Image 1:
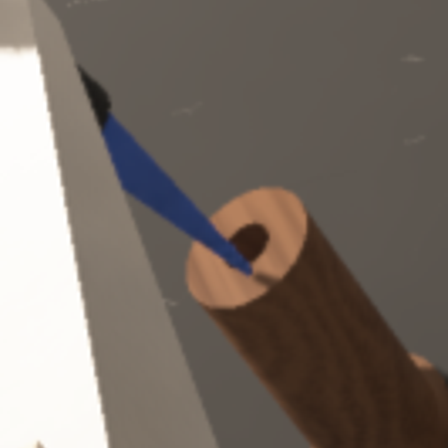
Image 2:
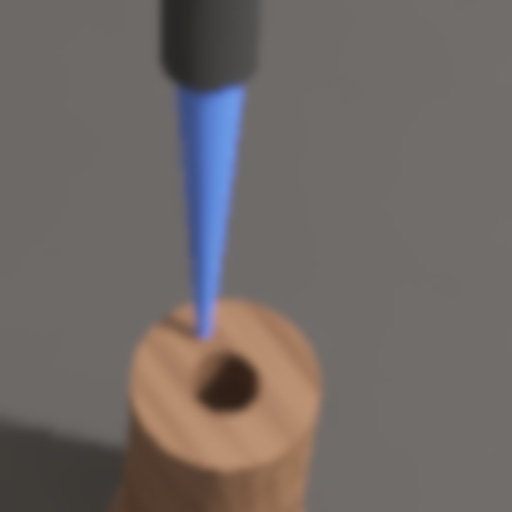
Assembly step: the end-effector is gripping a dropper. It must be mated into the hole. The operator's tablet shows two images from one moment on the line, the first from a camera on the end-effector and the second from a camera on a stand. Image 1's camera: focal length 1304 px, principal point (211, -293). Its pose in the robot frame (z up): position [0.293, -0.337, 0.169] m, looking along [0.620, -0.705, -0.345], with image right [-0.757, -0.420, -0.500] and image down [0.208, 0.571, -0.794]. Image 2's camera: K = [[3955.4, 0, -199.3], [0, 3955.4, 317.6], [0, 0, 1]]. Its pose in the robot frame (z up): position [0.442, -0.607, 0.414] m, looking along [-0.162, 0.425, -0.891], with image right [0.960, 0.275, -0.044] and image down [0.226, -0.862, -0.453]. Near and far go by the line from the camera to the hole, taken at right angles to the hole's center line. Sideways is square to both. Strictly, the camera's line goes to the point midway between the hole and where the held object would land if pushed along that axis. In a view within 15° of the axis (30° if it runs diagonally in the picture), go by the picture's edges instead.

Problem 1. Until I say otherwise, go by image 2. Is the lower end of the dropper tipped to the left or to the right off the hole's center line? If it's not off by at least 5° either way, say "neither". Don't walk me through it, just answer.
neither
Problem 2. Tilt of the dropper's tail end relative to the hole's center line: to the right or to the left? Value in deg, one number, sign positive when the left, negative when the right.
+3
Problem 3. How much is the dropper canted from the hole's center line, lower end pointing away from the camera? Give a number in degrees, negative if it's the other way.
-13
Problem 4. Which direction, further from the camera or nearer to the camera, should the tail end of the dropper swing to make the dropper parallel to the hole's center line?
nearer
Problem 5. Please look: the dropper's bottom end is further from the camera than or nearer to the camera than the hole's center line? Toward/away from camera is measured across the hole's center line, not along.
further
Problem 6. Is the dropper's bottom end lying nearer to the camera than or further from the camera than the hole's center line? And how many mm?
5 mm further
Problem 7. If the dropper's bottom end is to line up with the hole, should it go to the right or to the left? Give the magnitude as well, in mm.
3 mm right
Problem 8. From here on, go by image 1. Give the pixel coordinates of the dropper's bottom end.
(248, 271)
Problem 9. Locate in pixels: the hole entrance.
(245, 245)
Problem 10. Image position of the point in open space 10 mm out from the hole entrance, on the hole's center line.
(210, 198)
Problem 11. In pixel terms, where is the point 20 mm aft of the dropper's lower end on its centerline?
(171, 203)
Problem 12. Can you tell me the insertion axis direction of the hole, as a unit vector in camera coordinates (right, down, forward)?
[0.50, 0.79, 0.35]
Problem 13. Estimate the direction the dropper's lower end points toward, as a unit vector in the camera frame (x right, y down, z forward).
[0.51, 0.67, 0.54]
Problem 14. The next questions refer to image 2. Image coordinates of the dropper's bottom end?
(203, 333)
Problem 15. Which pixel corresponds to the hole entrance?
(225, 383)
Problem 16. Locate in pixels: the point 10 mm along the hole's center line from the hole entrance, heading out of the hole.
(230, 340)
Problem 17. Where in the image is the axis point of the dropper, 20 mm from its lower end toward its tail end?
(205, 205)
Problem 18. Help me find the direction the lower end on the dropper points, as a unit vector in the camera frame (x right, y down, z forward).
[0.06, 0.64, 0.76]
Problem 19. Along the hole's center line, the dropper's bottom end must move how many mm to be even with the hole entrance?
1 mm
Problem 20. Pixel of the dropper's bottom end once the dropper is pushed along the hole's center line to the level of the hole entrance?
(202, 337)
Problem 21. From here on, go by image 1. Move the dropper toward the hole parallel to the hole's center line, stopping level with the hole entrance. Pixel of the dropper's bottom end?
(252, 275)
